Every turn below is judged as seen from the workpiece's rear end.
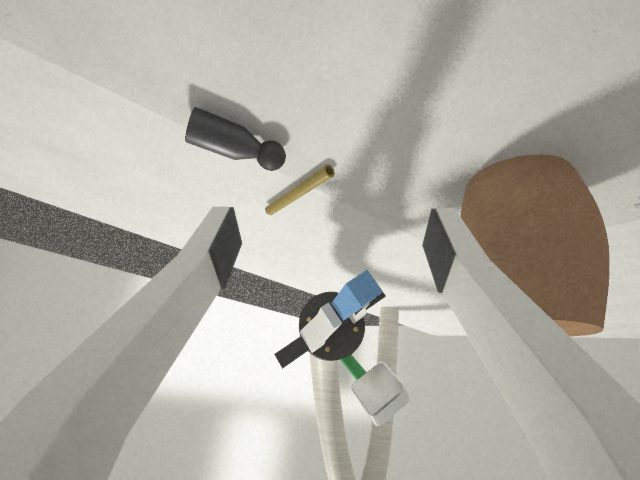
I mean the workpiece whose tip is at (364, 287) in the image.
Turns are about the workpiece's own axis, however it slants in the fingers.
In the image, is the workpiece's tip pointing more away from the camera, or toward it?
toward
